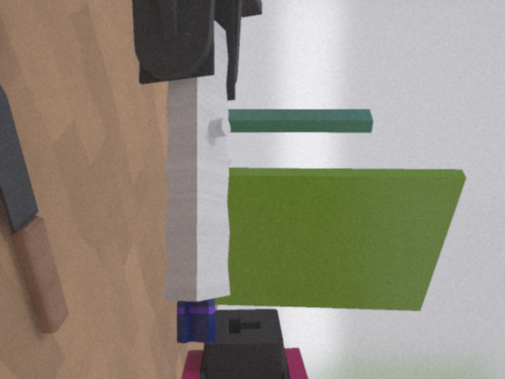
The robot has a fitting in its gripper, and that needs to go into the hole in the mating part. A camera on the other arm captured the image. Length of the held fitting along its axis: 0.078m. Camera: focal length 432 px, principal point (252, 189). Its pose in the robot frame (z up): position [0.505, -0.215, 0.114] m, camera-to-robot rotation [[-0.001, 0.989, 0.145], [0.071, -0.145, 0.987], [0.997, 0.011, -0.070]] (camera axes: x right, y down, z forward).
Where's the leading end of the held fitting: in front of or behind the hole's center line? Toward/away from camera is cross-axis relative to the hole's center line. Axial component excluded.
In front
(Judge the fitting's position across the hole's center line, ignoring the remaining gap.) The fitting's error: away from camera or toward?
Toward the camera.
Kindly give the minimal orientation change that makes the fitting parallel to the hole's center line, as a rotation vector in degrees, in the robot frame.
[0, 2, 18]
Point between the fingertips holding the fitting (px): (190, 92)
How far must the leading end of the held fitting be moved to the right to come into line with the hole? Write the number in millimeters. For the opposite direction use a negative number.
10.8
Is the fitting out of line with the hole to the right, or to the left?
left
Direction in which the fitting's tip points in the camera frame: [0.02, 0.99, -0.15]
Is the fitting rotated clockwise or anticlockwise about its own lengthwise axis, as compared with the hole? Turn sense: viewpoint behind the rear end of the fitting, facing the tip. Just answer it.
Clockwise
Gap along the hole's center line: 1.5 mm
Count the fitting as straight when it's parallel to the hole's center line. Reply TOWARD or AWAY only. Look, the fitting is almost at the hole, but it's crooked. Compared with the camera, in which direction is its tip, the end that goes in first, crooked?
TOWARD
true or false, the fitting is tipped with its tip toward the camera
true
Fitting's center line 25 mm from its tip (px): (198, 230)
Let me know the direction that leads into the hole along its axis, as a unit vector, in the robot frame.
[1.00, 0.01, 0.01]
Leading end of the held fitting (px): (198, 341)
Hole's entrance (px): (243, 325)
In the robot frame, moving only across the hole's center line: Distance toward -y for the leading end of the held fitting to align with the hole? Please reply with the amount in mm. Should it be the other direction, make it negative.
-11.4
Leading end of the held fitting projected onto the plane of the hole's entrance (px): (198, 347)
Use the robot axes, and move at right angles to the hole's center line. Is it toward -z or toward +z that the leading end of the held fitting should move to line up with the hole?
+z
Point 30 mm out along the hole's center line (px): (242, 208)
